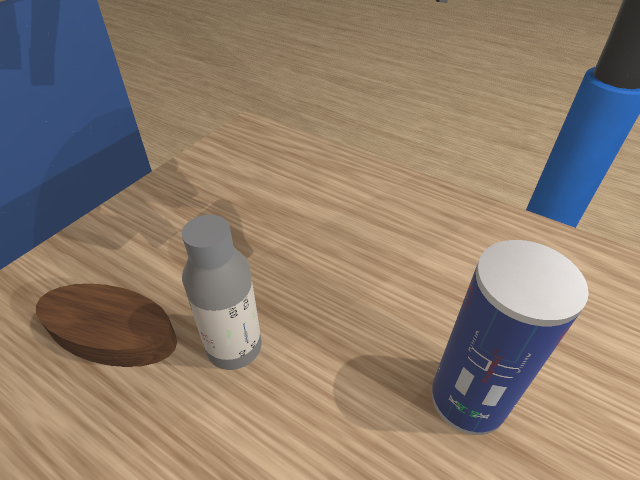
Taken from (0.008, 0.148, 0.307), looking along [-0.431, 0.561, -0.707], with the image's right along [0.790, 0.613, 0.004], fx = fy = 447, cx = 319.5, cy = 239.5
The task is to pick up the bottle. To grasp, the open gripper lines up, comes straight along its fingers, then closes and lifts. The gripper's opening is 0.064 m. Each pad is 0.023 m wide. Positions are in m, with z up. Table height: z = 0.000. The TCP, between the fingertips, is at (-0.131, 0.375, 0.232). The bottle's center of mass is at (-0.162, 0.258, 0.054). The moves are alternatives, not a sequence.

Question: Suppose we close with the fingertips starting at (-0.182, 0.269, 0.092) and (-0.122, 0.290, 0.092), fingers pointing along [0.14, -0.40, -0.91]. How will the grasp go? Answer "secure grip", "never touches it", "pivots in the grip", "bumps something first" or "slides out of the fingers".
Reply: slides out of the fingers

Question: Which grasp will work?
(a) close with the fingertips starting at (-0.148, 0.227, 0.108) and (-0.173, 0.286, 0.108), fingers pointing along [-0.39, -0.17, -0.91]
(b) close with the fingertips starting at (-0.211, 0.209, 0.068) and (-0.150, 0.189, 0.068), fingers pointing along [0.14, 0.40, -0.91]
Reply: (a)

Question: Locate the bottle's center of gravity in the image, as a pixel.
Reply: (223, 302)
